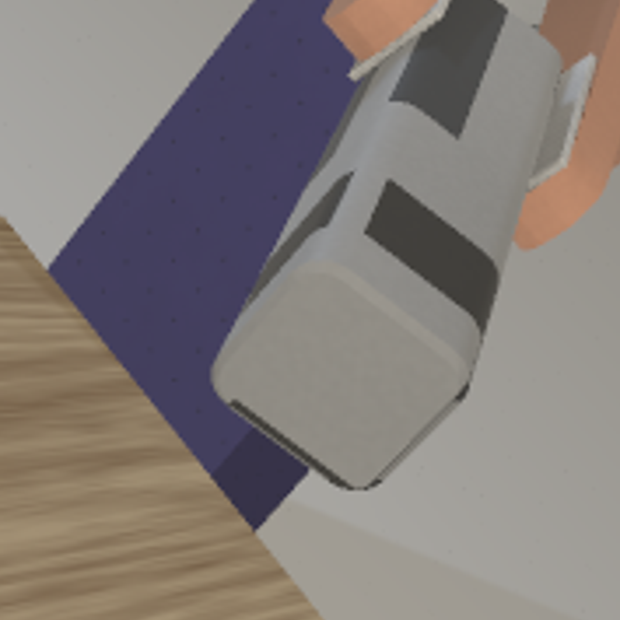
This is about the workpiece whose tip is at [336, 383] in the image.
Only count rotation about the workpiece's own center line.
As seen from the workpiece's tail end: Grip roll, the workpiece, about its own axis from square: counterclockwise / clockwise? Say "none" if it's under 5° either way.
clockwise
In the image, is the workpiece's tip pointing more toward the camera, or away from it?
toward
